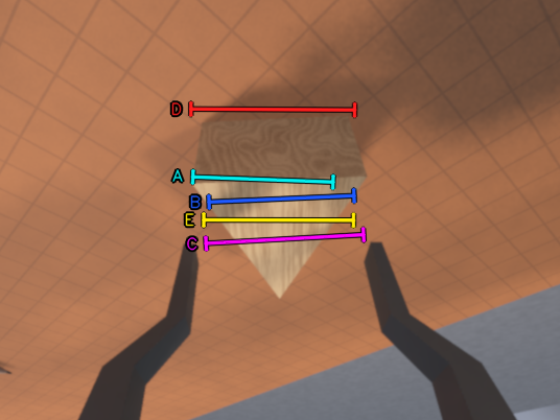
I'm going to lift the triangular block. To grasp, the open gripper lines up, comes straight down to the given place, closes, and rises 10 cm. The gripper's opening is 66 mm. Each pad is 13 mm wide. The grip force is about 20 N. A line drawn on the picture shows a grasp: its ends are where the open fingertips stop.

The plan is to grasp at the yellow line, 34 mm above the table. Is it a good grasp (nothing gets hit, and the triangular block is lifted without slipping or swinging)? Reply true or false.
true
